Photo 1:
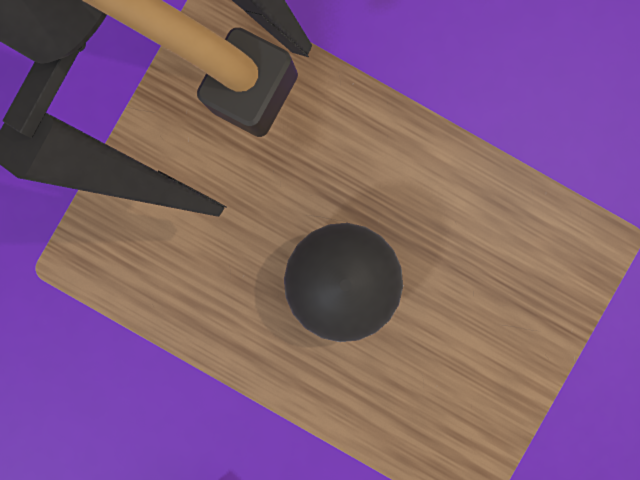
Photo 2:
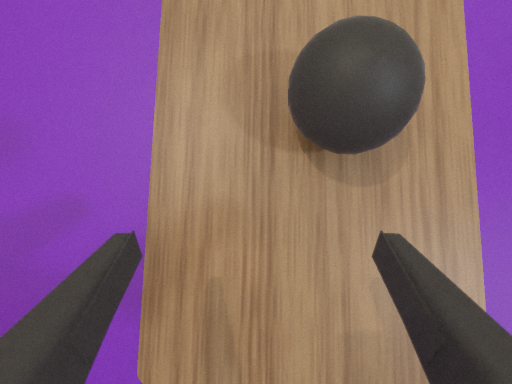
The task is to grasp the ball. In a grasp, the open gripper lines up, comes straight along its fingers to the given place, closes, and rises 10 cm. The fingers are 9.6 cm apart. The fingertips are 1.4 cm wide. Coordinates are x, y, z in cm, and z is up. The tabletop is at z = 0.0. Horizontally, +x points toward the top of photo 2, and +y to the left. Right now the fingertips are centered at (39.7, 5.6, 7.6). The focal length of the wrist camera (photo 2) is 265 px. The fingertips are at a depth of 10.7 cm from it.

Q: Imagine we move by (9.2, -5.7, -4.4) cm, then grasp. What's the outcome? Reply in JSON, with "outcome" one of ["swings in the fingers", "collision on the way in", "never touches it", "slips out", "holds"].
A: {"outcome": "holds"}
